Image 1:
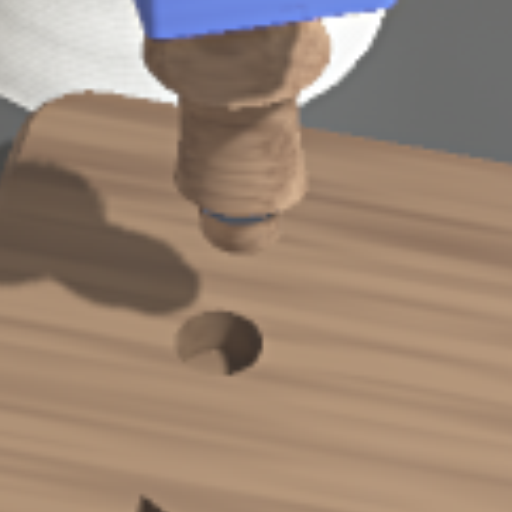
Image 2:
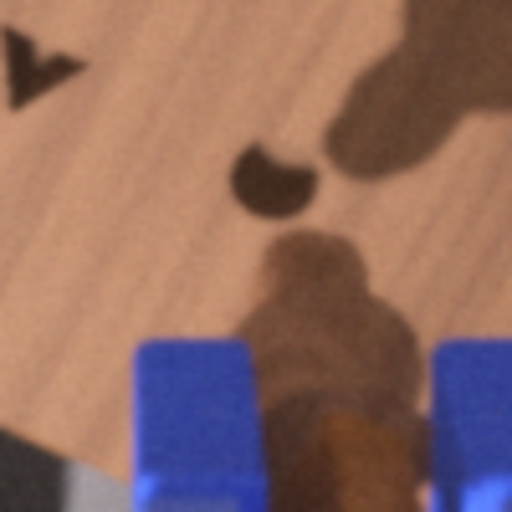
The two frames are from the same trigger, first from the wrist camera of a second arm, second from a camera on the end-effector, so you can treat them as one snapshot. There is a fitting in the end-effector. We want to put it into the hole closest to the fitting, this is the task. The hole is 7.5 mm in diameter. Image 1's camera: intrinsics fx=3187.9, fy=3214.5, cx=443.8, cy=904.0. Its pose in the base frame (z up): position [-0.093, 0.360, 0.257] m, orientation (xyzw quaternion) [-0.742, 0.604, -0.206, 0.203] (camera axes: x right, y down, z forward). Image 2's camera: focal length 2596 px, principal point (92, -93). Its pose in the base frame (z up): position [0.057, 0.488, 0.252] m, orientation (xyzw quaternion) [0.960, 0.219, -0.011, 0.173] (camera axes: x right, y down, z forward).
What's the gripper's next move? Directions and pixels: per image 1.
Tilt the fitting's back end 5° toward the camera, pivoting on its tip. Shift the fitting 2 mm left and 3 mm toward the camera. Then push it straight in.
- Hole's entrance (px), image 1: (218, 342)
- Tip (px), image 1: (242, 227)
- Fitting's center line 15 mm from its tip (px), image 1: (237, 78)
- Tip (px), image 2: (303, 266)
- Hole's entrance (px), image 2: (274, 180)
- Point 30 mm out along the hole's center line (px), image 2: (261, 356)
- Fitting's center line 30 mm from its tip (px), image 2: (337, 461)
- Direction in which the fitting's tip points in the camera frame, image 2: [0.00, -0.32, 0.95]
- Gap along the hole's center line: 10 mm
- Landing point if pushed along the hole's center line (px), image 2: (305, 209)
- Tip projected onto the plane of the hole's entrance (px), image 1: (241, 315)
